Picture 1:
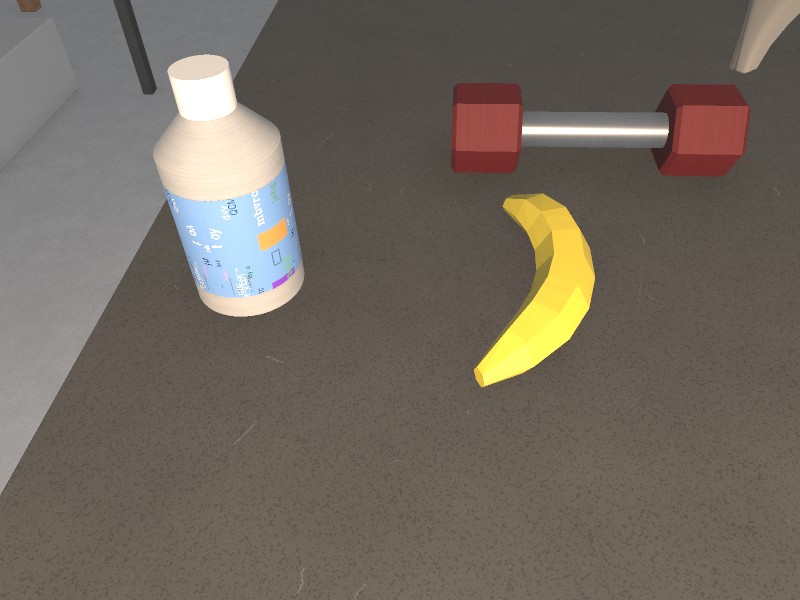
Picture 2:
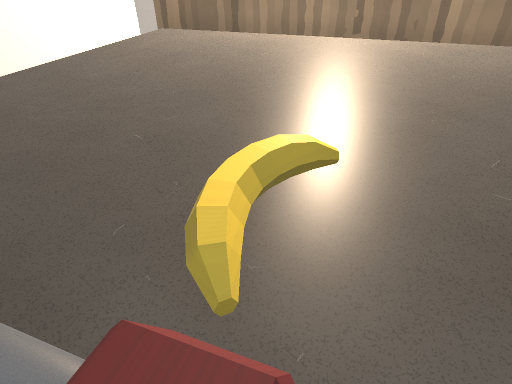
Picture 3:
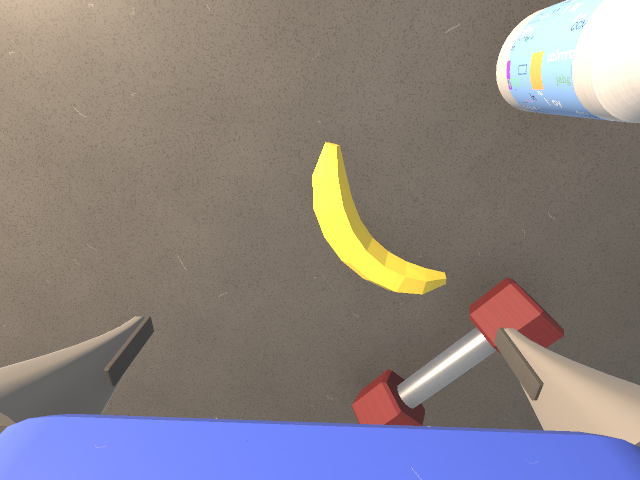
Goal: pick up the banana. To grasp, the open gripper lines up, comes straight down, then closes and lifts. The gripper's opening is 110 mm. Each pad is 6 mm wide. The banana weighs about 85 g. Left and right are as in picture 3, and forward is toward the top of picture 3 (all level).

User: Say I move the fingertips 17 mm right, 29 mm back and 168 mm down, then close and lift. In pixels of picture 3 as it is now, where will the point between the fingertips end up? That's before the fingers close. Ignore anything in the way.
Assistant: [346, 222]

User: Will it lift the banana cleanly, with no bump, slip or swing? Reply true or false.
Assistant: true

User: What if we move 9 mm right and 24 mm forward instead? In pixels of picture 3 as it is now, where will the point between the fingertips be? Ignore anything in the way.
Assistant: [356, 264]

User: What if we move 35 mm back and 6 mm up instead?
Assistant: [322, 420]

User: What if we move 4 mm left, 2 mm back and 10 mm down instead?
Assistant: [311, 313]

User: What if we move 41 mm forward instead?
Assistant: [323, 207]

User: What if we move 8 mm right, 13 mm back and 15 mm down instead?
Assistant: [343, 330]

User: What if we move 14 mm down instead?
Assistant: [323, 302]

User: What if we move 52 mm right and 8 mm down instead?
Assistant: [475, 316]

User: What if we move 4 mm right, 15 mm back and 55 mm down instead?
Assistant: [331, 280]
